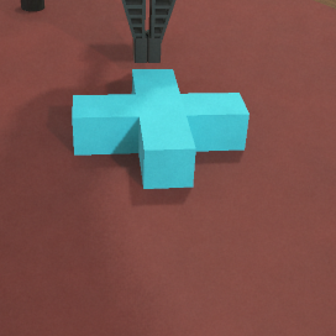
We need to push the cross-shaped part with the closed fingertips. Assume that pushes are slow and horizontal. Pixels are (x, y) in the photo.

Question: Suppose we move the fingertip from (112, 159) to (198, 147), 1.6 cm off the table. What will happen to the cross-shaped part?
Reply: It slides, and turns counterclockwise by about 40° (seen from above).

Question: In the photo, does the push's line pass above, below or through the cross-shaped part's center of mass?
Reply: Below it
